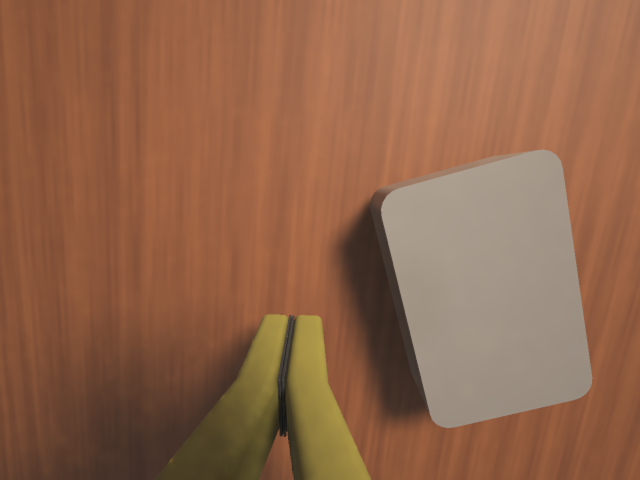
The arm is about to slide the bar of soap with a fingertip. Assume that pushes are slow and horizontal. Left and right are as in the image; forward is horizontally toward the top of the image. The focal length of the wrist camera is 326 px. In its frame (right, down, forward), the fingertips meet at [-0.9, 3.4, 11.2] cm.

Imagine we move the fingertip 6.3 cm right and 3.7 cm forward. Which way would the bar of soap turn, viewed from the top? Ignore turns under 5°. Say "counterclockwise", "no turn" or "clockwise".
clockwise
